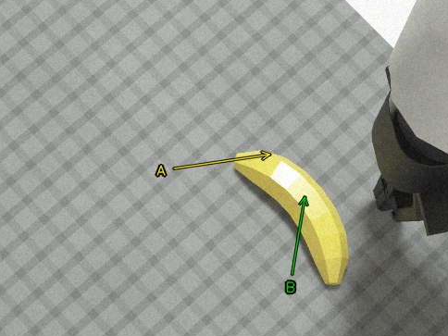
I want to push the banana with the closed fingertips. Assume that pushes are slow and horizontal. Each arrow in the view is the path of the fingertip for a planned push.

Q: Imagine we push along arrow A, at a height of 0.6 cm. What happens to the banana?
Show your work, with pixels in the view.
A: The push goes from (173, 168) to (269, 154).
In the view, it goes mostly right.
The center of mass is at (301, 206).
The push's line passes above the center of mass.
Pushing right, above the center of mass, turns it clockwise.
Answer: It slides, and turns clockwise by about 25° (seen from above).
